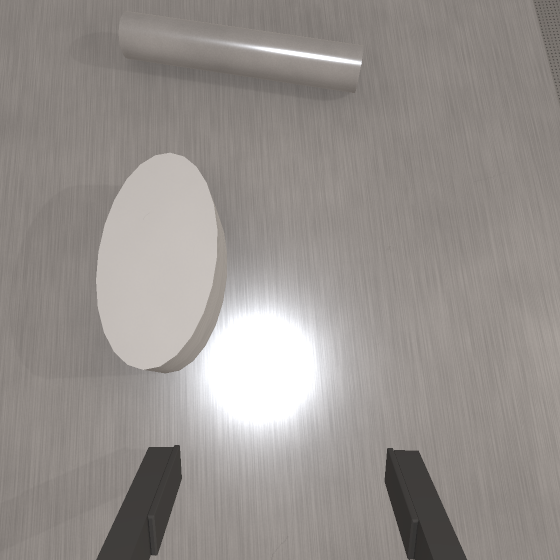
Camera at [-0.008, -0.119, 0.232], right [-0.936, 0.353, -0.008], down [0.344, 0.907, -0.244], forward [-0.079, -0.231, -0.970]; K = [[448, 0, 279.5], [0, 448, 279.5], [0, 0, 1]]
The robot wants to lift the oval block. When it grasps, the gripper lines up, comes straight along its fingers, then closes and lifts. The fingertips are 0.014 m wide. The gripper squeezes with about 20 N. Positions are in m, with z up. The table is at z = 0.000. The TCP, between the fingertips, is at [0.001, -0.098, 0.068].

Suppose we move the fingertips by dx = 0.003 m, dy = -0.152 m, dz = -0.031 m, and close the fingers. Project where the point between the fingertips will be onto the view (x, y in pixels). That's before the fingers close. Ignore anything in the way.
[167, 144]

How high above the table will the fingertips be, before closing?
0.037 m

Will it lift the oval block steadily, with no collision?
No.
